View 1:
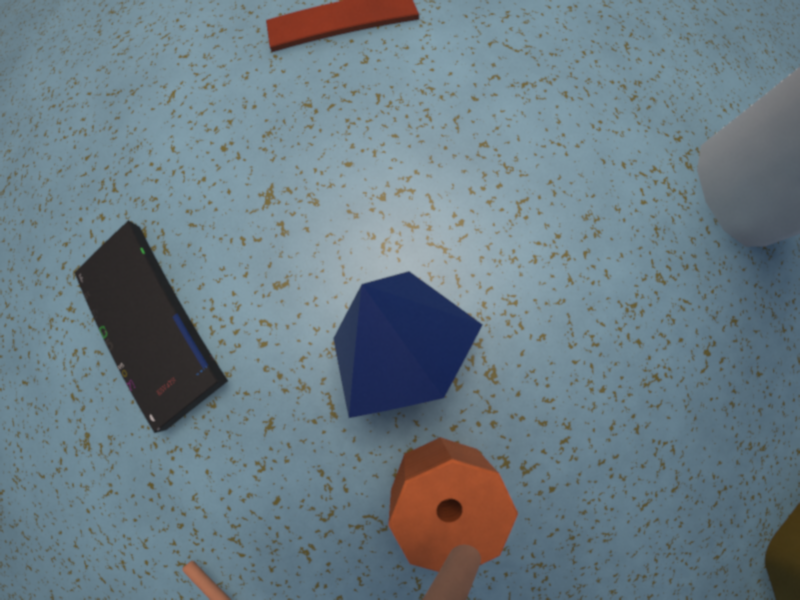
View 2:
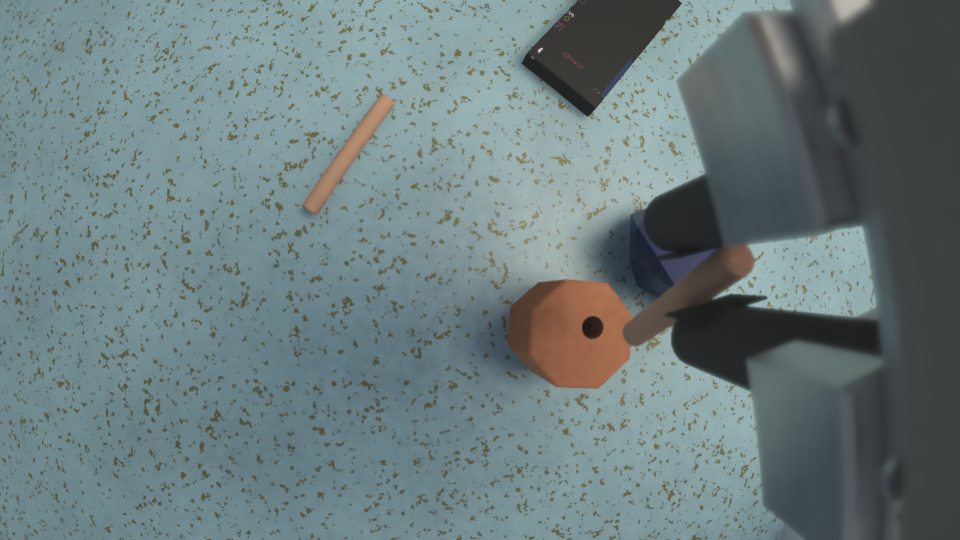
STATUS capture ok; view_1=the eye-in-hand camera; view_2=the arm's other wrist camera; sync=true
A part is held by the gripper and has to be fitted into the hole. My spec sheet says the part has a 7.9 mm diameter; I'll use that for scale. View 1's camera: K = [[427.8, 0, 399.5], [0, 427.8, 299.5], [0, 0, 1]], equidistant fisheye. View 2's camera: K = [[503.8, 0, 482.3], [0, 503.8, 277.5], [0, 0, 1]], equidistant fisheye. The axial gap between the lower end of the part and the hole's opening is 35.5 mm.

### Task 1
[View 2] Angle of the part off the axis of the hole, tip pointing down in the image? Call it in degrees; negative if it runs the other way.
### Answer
18
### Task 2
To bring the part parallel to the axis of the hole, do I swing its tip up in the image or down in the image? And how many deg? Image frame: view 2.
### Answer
18° up
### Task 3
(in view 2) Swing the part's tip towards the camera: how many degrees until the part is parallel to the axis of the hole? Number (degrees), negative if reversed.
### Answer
7
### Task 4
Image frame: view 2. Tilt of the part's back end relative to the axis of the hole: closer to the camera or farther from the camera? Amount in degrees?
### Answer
7° closer
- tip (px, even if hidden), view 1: (465, 557)
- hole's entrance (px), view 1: (449, 510)
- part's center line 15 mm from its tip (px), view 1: (452, 584)
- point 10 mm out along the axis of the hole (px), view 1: (453, 521)
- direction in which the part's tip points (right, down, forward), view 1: [0.32, 0.16, 0.93]
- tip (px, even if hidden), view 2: (633, 334)
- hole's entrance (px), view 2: (592, 327)
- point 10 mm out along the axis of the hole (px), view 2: (602, 329)
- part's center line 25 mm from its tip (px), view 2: (667, 309)
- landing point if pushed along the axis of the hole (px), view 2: (592, 327)
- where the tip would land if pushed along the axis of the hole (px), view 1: (449, 510)
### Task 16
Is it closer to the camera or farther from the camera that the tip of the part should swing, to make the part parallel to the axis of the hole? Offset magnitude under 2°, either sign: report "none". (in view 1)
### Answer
closer
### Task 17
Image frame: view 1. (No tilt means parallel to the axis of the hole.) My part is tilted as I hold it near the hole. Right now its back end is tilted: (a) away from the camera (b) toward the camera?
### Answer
b
